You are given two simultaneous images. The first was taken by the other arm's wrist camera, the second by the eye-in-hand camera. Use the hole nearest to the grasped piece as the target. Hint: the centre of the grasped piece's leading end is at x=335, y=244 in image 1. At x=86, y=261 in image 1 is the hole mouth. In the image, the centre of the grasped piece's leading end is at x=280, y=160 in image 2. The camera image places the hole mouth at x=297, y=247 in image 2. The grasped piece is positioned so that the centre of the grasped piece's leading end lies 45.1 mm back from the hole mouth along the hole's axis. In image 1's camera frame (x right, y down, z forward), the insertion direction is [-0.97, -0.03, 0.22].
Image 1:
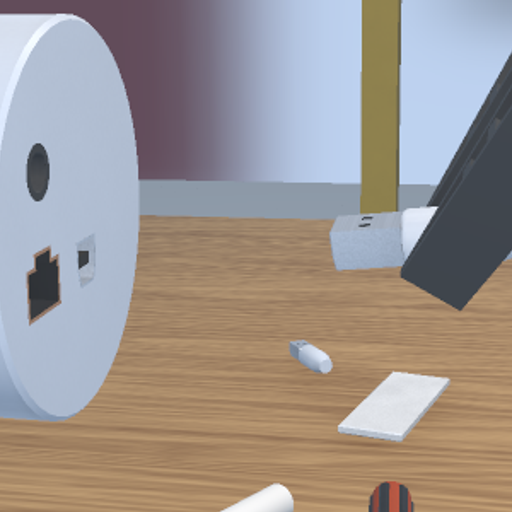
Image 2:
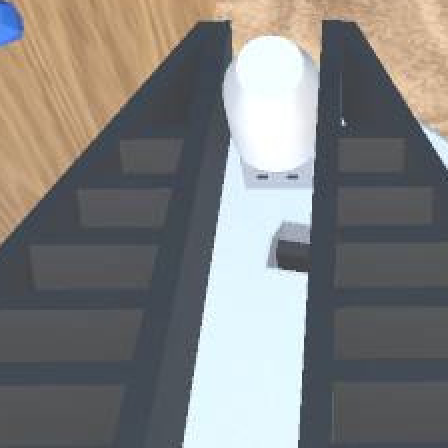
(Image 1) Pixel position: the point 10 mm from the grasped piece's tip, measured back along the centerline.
x=394, y=240

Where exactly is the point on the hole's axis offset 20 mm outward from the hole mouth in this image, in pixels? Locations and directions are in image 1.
x=194, y=265

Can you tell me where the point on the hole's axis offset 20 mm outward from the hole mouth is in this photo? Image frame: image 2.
x=292, y=199

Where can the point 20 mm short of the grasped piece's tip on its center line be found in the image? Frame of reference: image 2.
x=274, y=106

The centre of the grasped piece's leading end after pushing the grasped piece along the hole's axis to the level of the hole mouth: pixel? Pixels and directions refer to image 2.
x=293, y=277

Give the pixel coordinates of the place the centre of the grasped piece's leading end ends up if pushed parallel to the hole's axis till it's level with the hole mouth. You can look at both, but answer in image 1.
x=84, y=235

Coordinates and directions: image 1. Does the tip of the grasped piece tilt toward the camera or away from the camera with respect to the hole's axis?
away

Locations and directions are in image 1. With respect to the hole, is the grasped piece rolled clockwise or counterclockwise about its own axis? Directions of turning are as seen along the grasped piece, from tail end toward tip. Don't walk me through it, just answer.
counterclockwise

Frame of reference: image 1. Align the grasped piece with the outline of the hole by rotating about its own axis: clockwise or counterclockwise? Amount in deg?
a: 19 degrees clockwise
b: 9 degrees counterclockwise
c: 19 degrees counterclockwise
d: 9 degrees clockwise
d

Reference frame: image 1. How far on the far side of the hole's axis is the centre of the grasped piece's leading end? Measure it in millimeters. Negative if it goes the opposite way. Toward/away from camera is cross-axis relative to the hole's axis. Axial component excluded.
-1.4

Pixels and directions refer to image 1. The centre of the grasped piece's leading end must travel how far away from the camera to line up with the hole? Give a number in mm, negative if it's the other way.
1.4

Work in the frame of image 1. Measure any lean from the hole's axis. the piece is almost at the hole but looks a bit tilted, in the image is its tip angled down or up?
its tip is angled down.

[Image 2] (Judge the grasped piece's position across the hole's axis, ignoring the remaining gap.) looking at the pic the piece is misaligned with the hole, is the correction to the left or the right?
to the right

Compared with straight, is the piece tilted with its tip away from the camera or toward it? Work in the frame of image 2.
It's tilted with its tip away from the camera.
